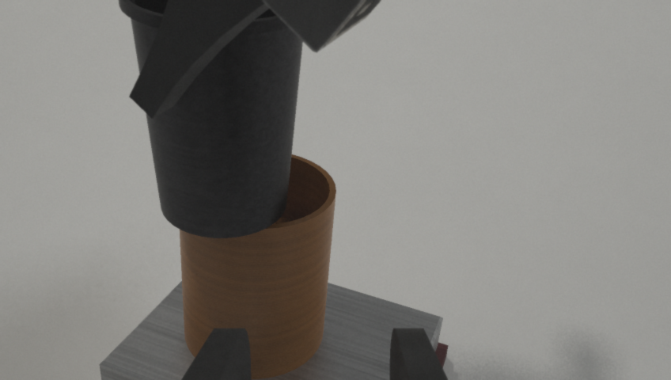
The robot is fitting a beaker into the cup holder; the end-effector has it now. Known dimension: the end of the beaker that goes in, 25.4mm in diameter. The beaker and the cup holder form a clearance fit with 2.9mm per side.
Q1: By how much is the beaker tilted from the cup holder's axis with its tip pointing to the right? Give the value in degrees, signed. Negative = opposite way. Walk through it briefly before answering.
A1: Tip at (224, 200)
30 mm back along its center line: (220, 62)
If it were straight, that would be at (223, 59)
The difference has a component of 2.5 px to the left
At about 5.62 px/mm, that's 2.5 / 5.62 = 0.4 mm
Its tail end leans asin(0.4 / 30) = 1° that way, so its tip points to the right
Final answer: 1
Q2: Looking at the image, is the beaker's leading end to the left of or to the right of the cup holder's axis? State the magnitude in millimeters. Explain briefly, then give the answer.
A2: Tip at (224, 200), cup holder at (257, 185)
Gap along the axis ≈ 0.7 mm
Pushed straight in, it lands at (224, 203)
Its miss has a component of 33.1 px to the left
Scale that way ≈ 4.79 px/mm
Offset = 33.1 / 4.79 = 6.9 mm
Final answer: 6.9 mm left
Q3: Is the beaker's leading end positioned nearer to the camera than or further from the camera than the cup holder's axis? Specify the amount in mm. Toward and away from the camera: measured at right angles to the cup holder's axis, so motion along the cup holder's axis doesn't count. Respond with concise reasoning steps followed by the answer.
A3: Tip at (224, 200), cup holder at (257, 185)
Gap along the axis ≈ 0.7 mm
Pushed straight in, it lands at (224, 203)
Its miss has a component of 18.9 px nearer to the camera
Scale that way ≈ 2.43 px/mm
Offset = 18.9 / 2.43 = 7.8 mm
Final answer: 7.8 mm nearer
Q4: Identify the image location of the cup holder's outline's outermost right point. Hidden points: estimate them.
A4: (329, 185)
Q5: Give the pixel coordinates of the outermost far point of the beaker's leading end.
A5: (226, 169)
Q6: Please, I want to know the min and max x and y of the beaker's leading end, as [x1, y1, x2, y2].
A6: [160, 169, 286, 238]
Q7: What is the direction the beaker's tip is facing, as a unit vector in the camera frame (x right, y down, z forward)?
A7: [-0.07, 0.84, 0.54]
